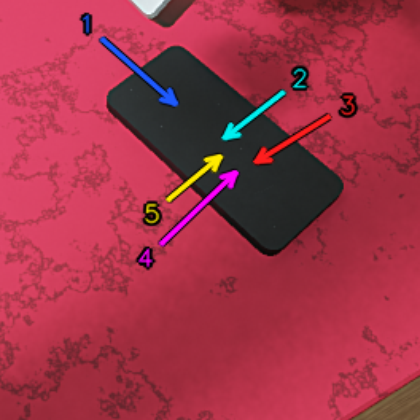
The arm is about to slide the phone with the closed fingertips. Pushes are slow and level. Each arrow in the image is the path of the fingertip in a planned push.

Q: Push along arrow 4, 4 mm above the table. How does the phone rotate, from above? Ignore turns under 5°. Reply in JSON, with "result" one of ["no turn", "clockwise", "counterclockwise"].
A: {"result": "counterclockwise"}
